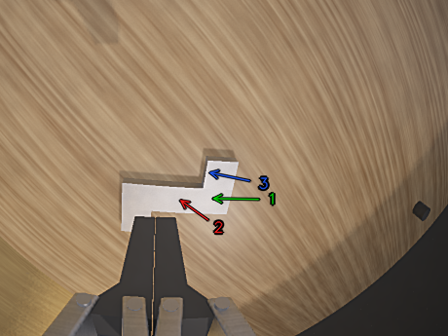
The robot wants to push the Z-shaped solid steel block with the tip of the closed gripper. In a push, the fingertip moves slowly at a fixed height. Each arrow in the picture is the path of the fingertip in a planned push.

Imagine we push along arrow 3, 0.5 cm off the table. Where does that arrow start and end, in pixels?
From (249, 180) to (210, 172)

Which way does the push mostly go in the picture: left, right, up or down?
left

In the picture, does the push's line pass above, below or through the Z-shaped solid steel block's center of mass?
Above it

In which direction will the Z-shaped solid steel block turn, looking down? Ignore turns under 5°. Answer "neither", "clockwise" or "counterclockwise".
counterclockwise
